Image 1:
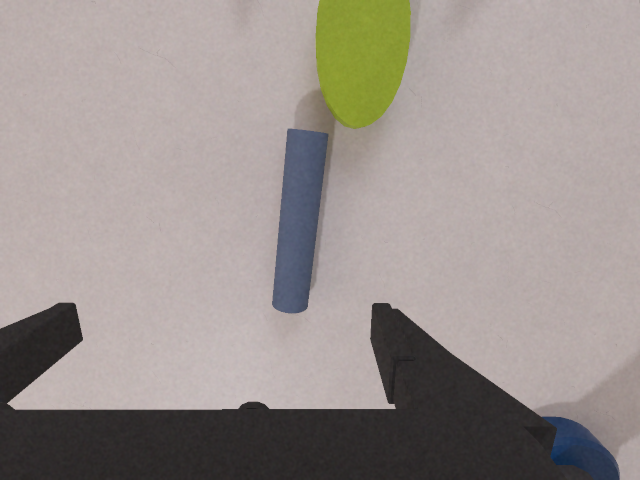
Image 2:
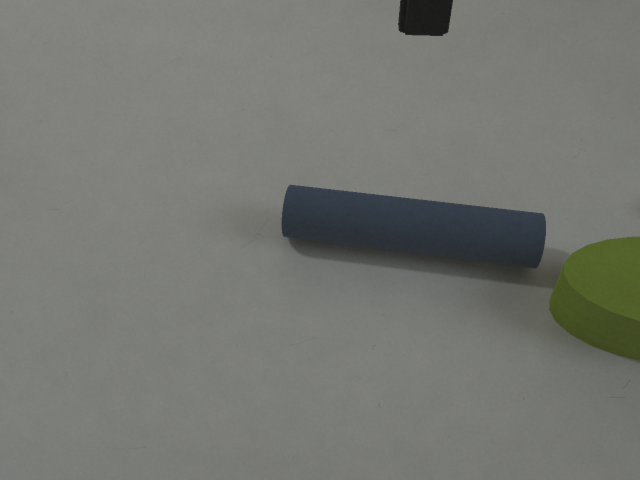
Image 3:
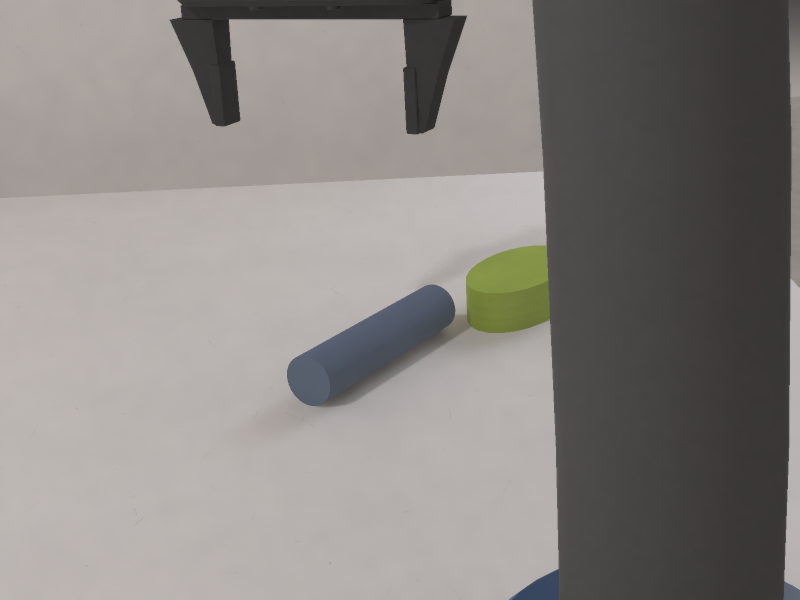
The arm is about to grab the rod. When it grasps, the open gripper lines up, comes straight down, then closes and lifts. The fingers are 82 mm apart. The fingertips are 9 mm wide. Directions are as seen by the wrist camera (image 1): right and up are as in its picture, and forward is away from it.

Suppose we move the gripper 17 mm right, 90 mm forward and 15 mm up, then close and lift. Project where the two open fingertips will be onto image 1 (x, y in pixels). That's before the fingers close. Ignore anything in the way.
(229, 253) and (377, 254)

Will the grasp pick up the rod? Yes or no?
Yes

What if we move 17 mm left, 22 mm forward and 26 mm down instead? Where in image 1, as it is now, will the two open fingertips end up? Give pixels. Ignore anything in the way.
(76, 381) and (312, 380)

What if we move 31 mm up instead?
(80, 212) and (370, 214)

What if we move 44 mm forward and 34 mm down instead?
(158, 377) and (355, 377)

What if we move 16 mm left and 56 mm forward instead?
(134, 291) and (316, 291)
